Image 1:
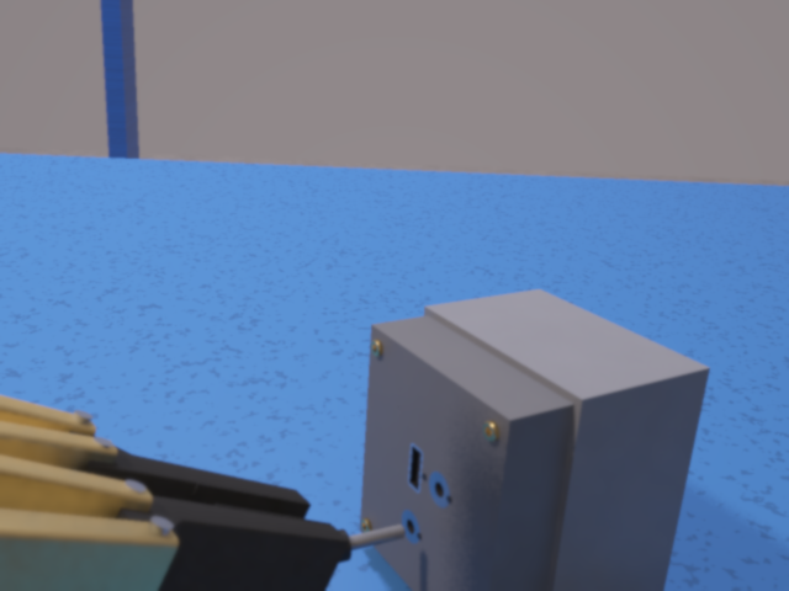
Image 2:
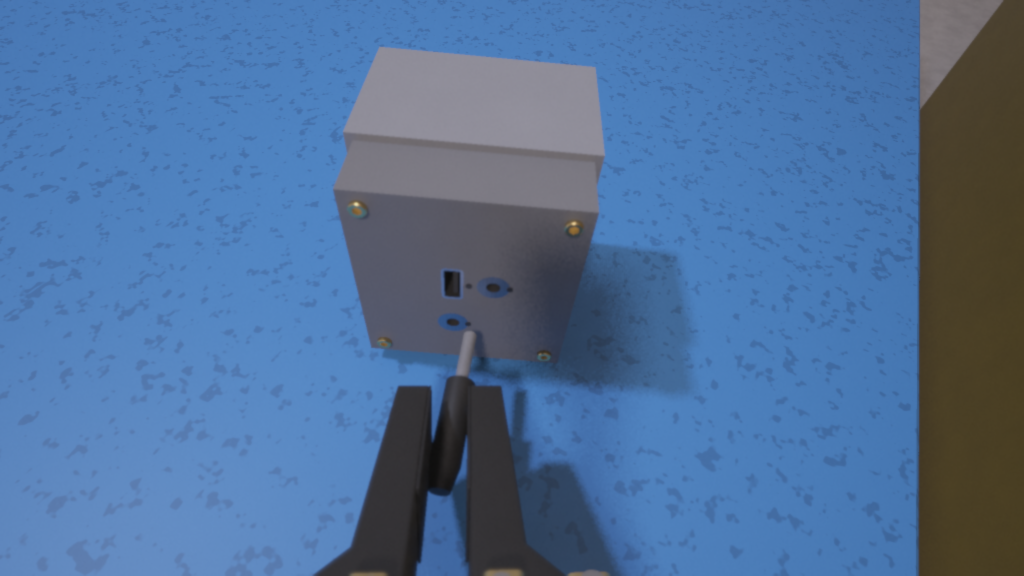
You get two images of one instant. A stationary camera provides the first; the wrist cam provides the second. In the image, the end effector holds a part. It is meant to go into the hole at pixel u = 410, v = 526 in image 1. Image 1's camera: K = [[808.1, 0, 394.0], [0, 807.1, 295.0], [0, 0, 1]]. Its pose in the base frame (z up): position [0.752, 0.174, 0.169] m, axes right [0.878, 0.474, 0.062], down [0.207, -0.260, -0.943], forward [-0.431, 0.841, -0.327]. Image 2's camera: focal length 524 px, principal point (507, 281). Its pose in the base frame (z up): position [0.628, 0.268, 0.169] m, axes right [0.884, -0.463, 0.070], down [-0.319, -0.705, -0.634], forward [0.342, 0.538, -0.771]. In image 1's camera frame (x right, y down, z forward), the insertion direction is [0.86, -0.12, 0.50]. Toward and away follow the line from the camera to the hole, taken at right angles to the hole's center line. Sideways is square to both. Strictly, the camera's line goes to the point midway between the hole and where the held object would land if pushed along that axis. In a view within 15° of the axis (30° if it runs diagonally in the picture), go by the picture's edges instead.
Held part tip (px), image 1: (403, 531)
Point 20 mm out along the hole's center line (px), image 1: (351, 545)
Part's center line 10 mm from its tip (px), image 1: (371, 538)
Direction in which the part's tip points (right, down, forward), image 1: [0.88, -0.07, 0.46]
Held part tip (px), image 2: (470, 333)
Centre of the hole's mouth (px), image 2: (452, 322)
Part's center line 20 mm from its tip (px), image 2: (459, 389)
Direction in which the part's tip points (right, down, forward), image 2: [0.11, -0.74, 0.66]
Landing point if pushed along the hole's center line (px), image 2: (472, 315)
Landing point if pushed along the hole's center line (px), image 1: (423, 524)
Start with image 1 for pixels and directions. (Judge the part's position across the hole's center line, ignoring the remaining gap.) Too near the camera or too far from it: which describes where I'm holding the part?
Too near the camera.
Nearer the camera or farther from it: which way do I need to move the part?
Farther from it.
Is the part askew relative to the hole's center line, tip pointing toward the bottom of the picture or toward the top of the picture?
Down
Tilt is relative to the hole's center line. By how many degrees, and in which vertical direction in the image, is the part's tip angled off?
4° down
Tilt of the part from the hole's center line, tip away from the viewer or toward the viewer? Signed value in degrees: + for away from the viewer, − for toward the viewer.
-2
